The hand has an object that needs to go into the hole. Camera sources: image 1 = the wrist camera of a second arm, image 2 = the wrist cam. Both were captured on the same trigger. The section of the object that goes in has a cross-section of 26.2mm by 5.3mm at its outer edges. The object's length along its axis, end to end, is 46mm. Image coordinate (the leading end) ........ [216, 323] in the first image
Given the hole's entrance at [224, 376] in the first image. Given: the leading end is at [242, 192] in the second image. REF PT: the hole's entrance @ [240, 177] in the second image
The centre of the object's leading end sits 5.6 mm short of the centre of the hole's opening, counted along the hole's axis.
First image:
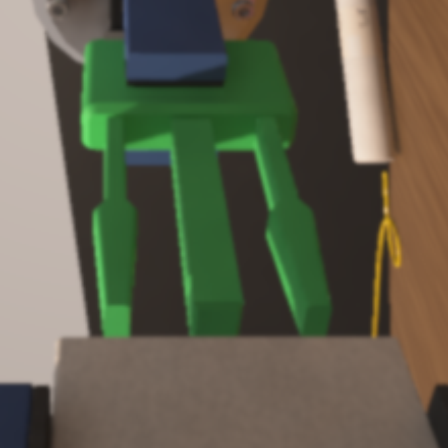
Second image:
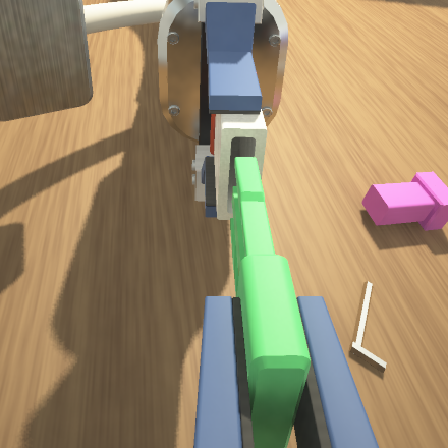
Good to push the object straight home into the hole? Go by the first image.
Yes. It's lined up and straight, so push it straight in.
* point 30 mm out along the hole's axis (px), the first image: [193, 155]
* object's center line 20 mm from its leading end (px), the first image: [196, 180]
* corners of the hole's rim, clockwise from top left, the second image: [231, 136], [256, 137], [248, 213], [226, 213]
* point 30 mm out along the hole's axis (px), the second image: [253, 280]
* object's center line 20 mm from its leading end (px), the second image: [251, 261]
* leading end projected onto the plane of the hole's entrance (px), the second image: [240, 177]
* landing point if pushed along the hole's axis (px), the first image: [224, 376]
